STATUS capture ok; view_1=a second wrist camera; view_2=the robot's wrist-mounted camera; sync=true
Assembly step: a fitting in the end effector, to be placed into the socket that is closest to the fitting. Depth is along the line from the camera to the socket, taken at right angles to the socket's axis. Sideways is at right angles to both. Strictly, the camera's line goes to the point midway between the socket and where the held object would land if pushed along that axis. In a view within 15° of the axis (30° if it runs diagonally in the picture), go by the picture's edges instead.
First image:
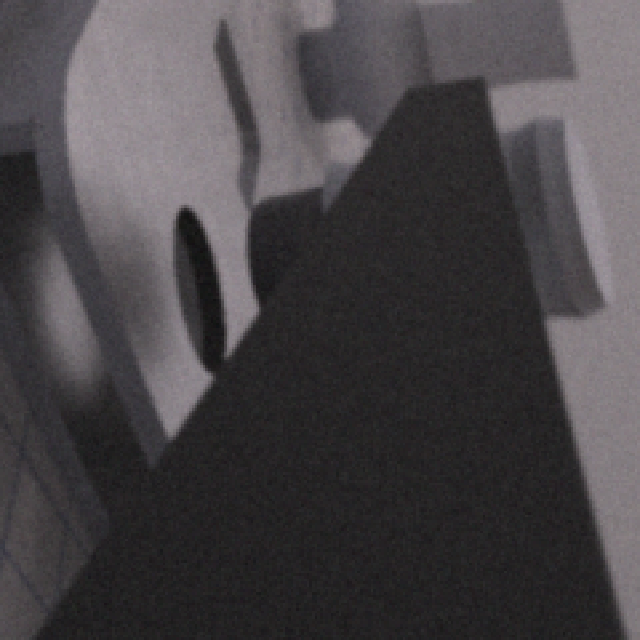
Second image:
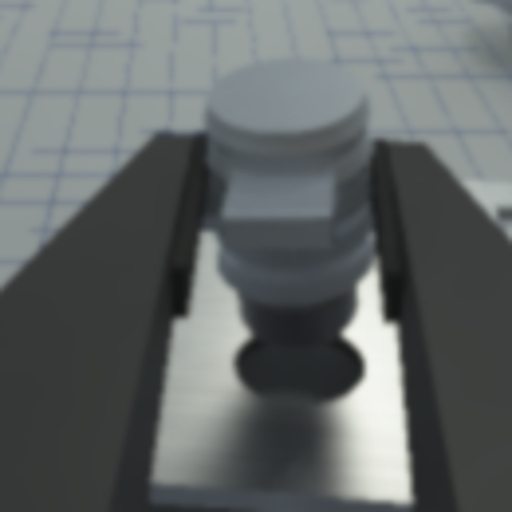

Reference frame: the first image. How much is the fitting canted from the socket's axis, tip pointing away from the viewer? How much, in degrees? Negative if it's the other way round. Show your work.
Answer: If it were straight, the fitting would be seen about 79° from end-on
It's seen about 71° from end-on
Its tail end leans 79 - 71 = 8° toward the viewer, so its tip points away from the viewer
Answer: 8
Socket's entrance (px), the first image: (200, 290)
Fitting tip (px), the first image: (275, 274)
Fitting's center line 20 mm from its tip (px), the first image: (444, 243)
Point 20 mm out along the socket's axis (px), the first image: (369, 262)
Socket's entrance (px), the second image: (300, 363)
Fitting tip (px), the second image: (299, 309)
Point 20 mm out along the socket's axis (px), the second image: (305, 245)
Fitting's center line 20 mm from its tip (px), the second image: (292, 195)
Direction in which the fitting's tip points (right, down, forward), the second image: [0.04, 0.93, 0.37]
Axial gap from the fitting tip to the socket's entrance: 9.1 mm
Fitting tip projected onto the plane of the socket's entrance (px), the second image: (296, 362)
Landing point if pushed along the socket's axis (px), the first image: (199, 286)
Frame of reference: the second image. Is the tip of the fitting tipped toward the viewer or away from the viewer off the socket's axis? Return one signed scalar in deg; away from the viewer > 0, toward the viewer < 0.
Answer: 6
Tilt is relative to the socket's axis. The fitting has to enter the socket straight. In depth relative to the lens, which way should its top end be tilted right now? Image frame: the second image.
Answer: Away from the lens
